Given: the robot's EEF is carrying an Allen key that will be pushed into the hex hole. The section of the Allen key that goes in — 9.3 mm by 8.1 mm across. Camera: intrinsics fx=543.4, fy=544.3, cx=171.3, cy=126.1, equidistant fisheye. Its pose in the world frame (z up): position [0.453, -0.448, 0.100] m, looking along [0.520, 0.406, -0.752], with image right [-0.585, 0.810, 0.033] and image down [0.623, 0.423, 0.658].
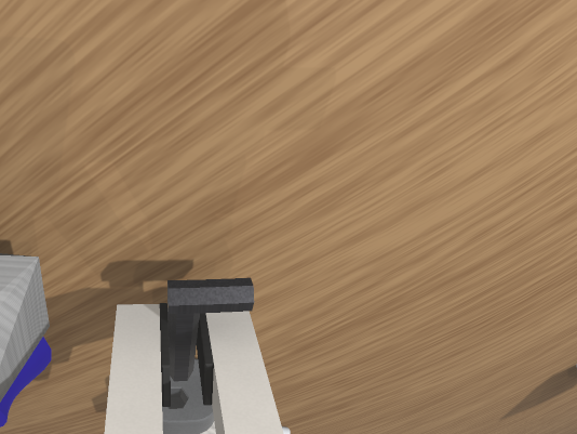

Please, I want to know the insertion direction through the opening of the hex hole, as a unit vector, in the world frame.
[0.82, 0.58, 0.00]

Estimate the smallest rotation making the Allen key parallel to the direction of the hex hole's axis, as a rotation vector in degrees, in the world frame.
[0, 0, 0]

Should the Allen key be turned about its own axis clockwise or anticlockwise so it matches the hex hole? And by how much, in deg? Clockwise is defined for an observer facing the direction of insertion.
0 degrees

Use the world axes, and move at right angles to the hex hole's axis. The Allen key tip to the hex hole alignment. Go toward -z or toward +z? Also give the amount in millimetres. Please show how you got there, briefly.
Move to the right ≈ -1.4 mm, along [-0.58, 0.81, 0.08]
Move further from the camera ≈ 2.0 mm, along [-0.05, 0.07, -1.00]
z: -1.4 × 0.08 + 2.0 × -1.0 = -2.1 mm
Answer: -z, 2.1 mm

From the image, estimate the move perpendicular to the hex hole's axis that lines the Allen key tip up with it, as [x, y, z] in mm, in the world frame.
[0.7, -1.0, -2.1]

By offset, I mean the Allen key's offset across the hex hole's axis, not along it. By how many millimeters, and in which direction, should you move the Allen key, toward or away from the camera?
2.0 mm away from the camera

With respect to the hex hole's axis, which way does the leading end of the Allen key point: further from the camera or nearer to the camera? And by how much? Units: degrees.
0 degrees

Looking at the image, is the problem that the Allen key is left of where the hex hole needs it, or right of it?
It's right of it.

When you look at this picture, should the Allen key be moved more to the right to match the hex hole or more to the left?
left

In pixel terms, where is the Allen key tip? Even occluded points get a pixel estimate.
[180, 371]

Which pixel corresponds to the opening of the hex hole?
[175, 397]

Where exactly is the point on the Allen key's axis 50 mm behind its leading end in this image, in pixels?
[184, 301]

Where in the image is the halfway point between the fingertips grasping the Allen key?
[181, 321]

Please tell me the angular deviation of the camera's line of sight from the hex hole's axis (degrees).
20 degrees

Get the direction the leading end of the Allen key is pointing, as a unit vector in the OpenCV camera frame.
[-0.01, 0.75, 0.66]

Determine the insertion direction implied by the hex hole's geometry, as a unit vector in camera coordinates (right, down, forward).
[-0.01, 0.75, 0.66]

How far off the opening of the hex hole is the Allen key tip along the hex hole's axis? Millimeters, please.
33.2 mm

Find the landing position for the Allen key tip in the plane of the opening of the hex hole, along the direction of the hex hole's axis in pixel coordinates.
[178, 402]
